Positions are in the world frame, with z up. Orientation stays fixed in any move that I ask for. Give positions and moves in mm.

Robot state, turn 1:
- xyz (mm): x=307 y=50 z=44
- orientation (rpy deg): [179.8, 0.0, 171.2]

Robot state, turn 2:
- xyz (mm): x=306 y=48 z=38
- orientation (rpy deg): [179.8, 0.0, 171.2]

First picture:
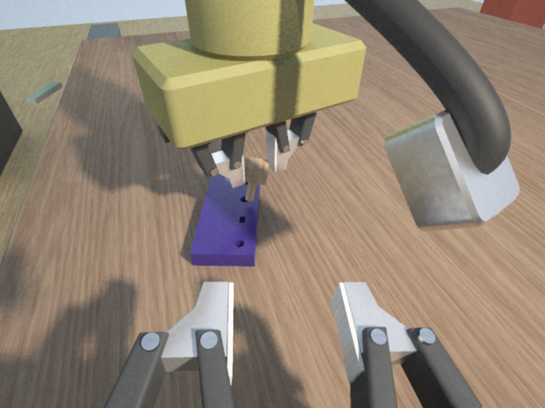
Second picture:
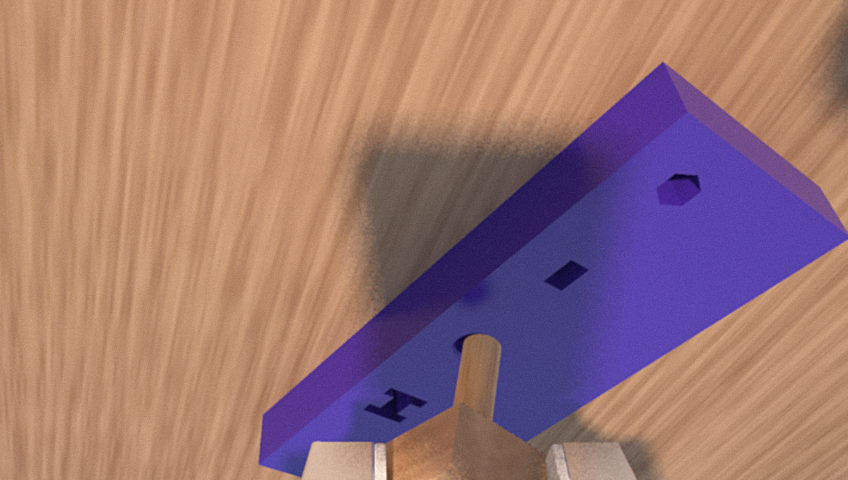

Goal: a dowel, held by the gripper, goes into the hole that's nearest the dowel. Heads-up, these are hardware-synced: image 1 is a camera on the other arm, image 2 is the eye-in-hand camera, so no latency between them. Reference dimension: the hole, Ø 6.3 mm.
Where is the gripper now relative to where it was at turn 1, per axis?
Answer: x=-1 y=-2 z=-6
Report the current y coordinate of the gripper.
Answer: 48
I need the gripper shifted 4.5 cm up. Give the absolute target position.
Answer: x=306 y=48 z=83
